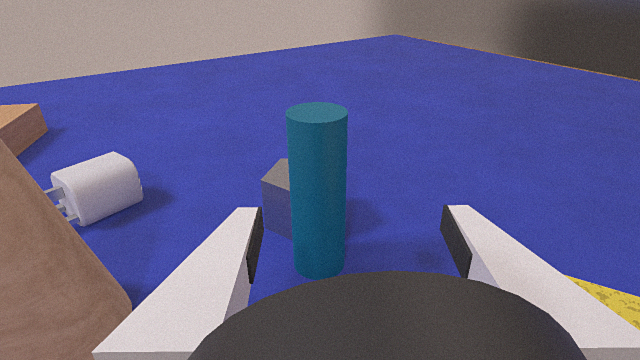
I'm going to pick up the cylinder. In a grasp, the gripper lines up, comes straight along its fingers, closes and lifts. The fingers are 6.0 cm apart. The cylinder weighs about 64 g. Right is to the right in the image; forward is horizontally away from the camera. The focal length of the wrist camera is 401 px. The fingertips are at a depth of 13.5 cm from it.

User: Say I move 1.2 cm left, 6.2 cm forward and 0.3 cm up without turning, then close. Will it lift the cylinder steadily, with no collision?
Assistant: No
